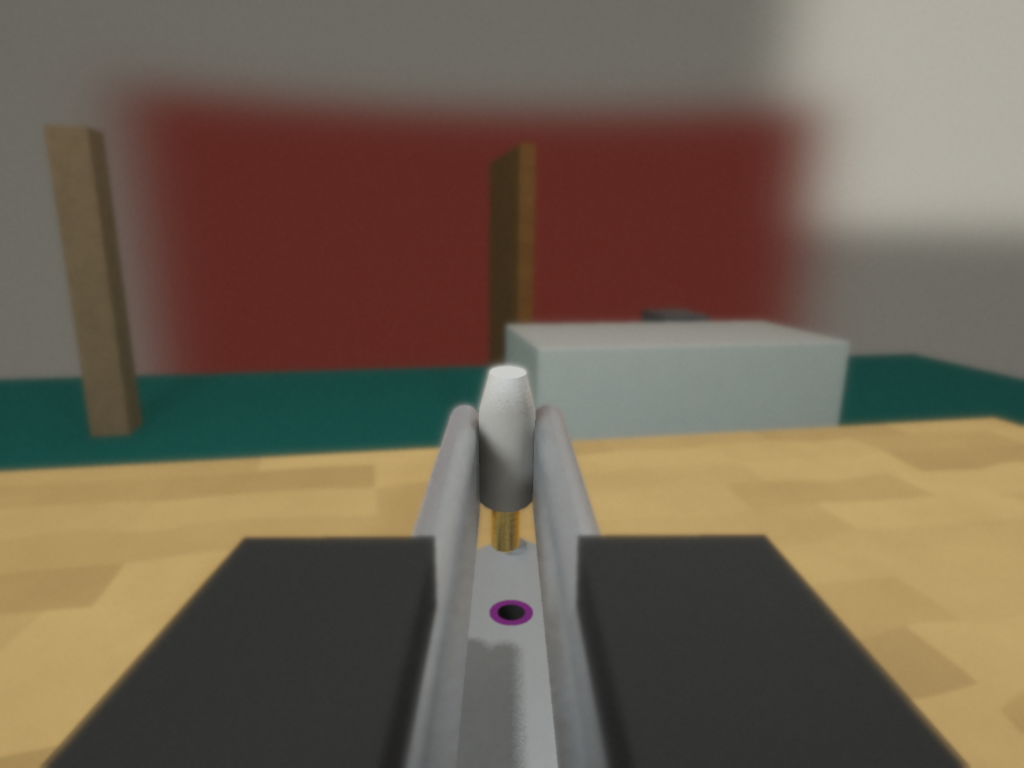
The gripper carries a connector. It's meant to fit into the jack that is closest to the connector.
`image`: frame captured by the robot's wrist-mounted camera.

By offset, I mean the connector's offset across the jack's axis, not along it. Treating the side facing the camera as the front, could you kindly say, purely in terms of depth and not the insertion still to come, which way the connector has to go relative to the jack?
Toward the back
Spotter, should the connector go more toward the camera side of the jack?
No
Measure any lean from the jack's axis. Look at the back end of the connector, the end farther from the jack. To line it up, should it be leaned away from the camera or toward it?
Away
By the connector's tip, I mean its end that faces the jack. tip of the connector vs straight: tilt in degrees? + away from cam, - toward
+8°
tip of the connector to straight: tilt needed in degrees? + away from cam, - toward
-8°
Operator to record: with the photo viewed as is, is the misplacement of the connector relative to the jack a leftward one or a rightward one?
Leftward
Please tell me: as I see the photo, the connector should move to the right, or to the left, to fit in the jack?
To the right
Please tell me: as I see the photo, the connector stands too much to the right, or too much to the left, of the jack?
Too much to the left
